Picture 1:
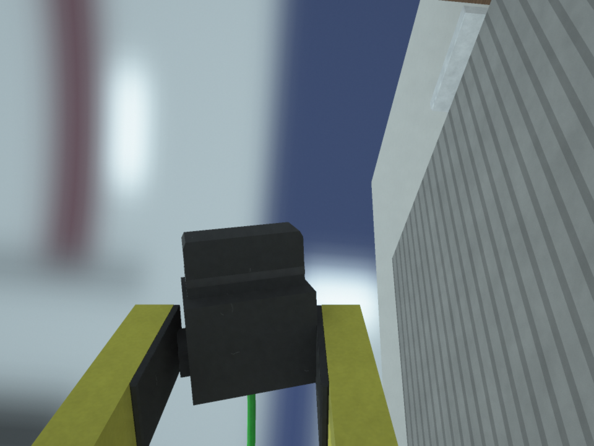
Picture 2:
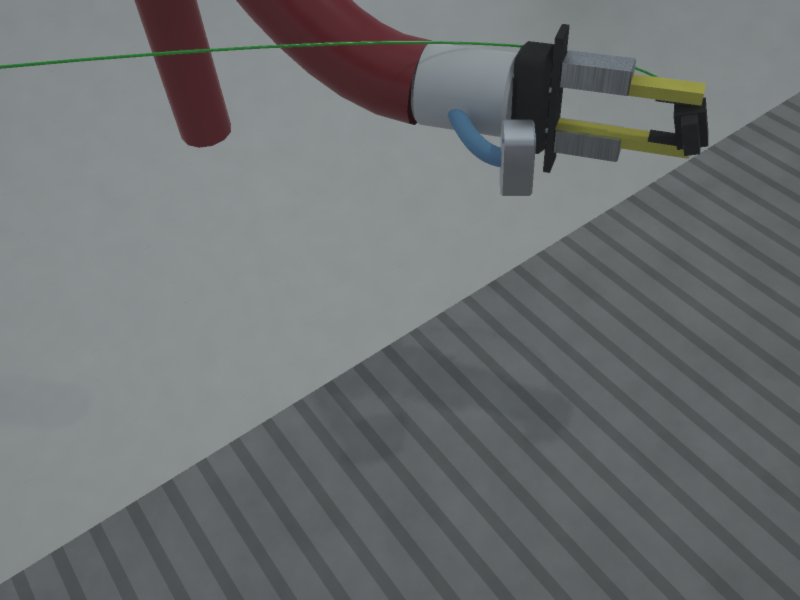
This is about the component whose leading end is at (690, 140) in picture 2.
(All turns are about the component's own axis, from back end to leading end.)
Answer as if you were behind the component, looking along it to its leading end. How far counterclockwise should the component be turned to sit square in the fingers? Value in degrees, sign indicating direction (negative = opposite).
15.4
